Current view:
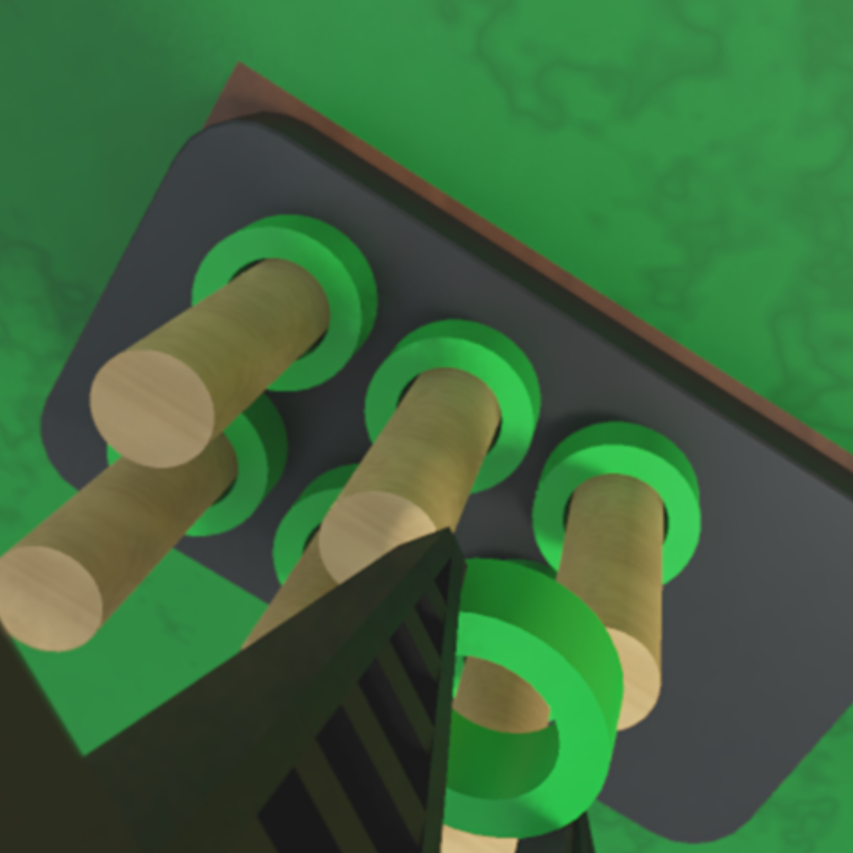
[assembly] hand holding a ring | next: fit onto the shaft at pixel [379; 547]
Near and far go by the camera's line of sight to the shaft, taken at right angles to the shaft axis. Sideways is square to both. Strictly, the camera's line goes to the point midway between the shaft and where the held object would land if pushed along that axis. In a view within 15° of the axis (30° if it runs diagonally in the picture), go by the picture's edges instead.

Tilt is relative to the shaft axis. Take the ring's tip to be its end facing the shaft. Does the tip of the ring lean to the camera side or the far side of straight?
It leans to the camera side, by 5°.

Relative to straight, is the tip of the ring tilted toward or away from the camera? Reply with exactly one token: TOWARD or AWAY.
TOWARD

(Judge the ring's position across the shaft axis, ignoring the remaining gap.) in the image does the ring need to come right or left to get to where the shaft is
left

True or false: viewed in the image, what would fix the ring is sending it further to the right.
False

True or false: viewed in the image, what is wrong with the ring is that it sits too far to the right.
True

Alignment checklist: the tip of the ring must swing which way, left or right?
left

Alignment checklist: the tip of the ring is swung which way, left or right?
right
